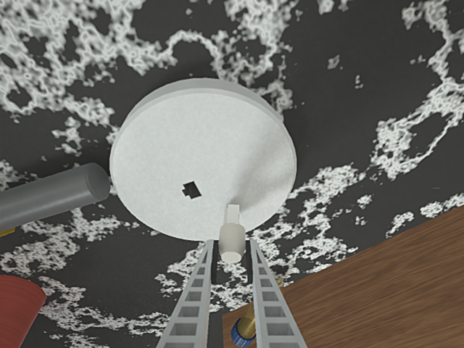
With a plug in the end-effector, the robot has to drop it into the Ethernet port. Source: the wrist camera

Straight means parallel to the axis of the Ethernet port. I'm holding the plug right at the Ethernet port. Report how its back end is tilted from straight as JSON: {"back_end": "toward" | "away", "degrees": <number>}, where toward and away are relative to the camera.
{"back_end": "away", "degrees": 6}

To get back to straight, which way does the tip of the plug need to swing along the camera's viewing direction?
Away from the camera

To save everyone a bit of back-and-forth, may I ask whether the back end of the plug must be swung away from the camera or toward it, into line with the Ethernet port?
Toward

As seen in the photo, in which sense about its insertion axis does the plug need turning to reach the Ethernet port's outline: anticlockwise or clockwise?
anticlockwise

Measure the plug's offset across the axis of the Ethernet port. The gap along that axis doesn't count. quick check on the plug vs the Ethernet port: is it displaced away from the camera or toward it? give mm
away from the camera, 15.4 mm

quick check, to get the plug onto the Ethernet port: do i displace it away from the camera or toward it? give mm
toward the camera, 15.4 mm

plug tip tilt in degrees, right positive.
7

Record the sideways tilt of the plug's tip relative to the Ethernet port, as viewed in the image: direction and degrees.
Right, 7°

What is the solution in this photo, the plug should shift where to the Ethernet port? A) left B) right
A

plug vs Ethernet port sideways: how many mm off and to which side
24.2 mm, right
